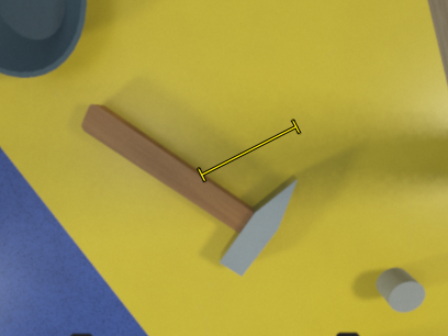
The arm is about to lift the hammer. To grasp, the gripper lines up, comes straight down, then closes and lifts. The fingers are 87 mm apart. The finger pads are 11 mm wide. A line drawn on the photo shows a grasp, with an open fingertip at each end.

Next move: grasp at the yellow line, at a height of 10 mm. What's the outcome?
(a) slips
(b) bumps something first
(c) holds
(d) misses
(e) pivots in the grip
b
